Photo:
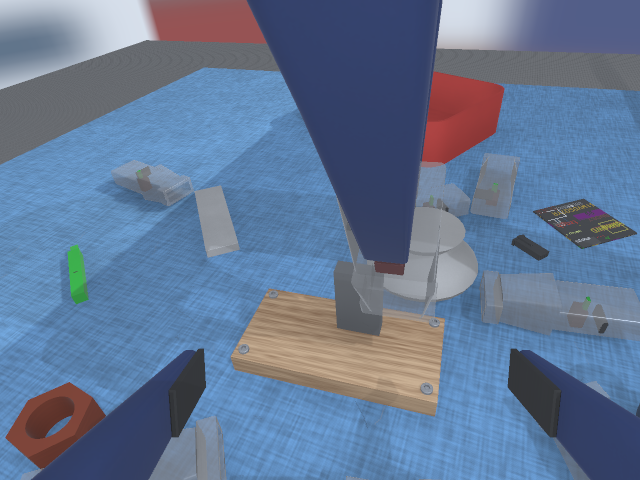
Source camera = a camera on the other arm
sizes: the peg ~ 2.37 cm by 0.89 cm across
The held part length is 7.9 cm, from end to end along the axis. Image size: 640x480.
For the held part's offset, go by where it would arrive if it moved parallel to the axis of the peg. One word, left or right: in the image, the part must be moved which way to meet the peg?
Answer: left

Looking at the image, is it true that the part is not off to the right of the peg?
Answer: No

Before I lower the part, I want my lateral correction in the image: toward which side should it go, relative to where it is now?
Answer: The left.

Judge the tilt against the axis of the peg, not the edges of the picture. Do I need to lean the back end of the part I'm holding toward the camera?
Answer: No.

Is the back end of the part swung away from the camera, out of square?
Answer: No

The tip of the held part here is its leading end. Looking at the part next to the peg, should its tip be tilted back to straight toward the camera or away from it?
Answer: Its tip should be tilted back toward the camera.

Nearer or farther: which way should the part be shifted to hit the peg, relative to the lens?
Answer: Farther

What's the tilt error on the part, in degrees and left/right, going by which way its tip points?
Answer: 5° right
